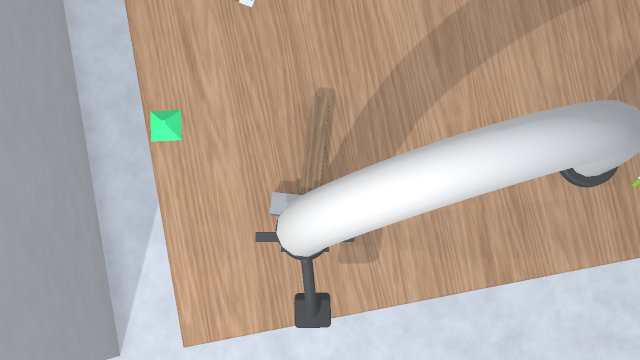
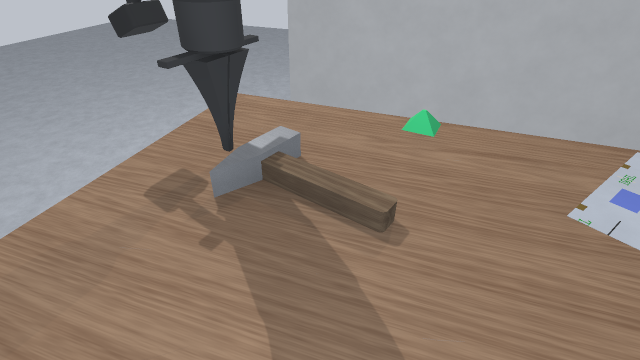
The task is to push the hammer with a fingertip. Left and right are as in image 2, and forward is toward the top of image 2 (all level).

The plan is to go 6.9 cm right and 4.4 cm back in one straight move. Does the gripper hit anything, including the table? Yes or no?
Yes
